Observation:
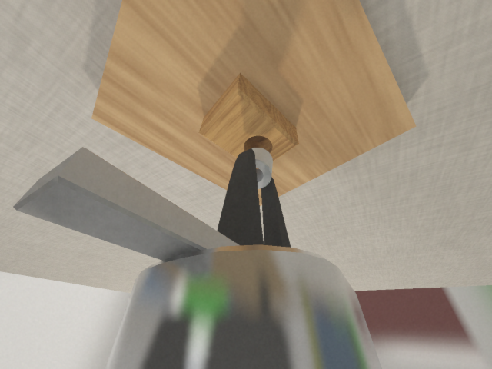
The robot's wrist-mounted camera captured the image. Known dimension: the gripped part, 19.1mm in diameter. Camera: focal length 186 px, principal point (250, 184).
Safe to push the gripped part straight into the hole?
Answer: No. Tilt the gripped part's rear end 5° right and 20° away from the camera, pivoting on its leading end. Then guide it straight in.

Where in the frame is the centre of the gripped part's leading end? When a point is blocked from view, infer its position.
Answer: (257, 161)

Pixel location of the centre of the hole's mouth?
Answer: (258, 147)

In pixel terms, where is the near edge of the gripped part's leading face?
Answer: (258, 147)

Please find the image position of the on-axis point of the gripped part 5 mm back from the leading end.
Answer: (256, 165)

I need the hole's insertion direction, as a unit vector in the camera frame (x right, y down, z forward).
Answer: [0.04, -0.79, 0.61]

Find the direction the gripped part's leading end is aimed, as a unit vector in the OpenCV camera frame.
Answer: [0.13, -0.52, 0.84]

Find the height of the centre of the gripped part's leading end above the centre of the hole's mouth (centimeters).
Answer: 1.4 cm

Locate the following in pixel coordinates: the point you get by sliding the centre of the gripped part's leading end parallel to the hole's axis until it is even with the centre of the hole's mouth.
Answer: (258, 147)
